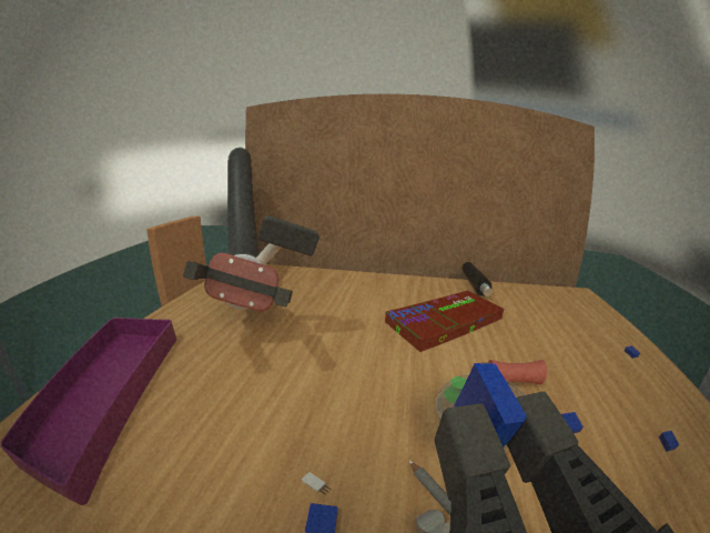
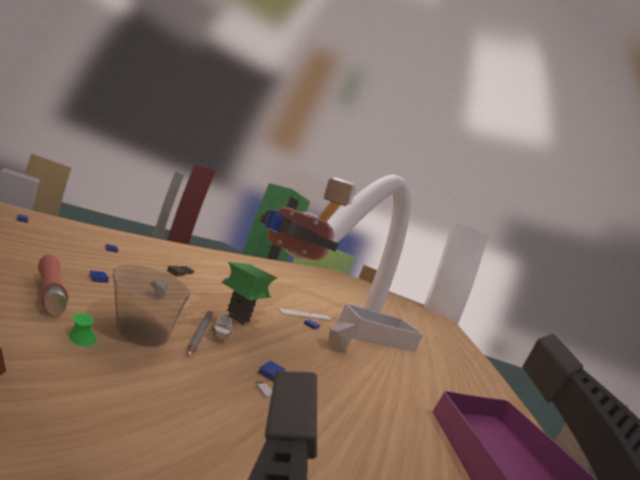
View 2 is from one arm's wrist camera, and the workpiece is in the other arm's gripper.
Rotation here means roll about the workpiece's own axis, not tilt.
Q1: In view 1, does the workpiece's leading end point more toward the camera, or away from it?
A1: away
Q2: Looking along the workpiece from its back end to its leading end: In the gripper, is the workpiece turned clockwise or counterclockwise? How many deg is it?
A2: clockwise, 8 degrees
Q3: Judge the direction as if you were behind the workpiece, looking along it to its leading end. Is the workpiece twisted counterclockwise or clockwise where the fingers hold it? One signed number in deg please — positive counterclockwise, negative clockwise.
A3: -8
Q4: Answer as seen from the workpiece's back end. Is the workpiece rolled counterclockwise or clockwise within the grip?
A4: clockwise
